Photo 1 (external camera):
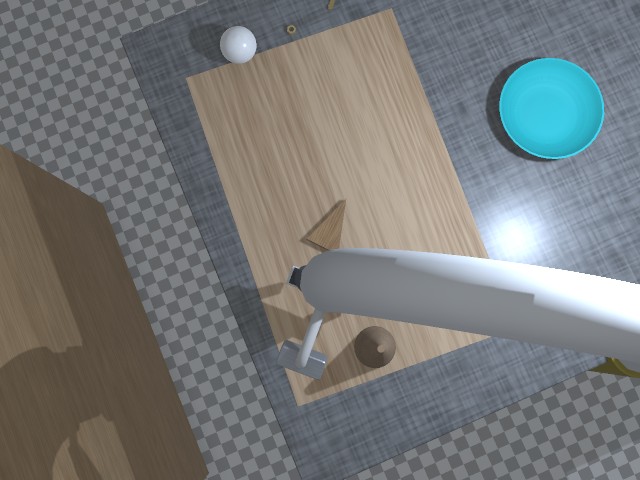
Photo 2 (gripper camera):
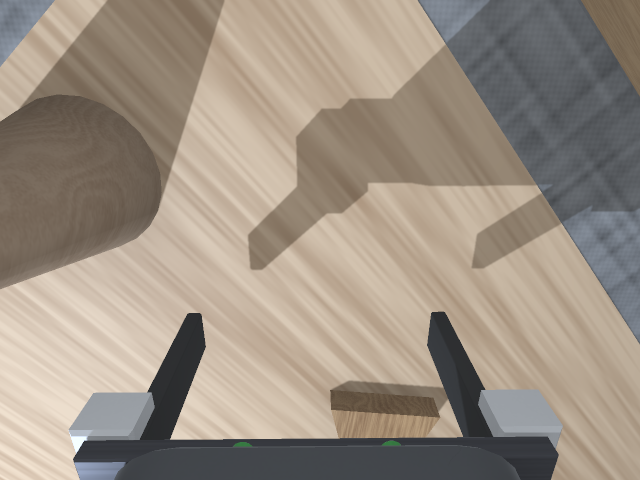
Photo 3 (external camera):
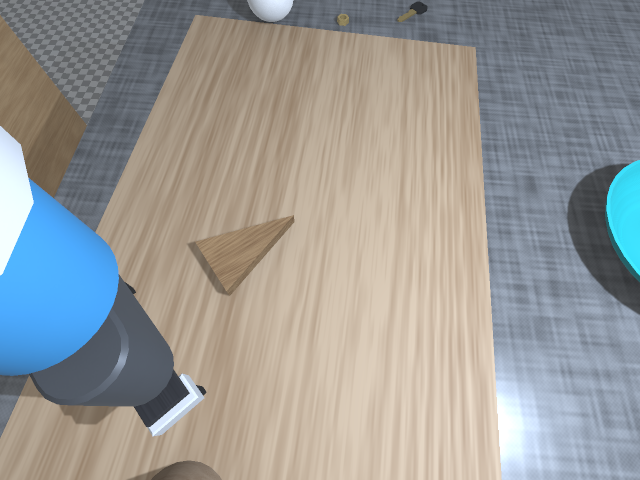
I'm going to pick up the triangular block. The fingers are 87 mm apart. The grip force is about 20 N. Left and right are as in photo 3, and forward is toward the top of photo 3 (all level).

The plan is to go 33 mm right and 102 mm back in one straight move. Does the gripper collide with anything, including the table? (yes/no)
yes
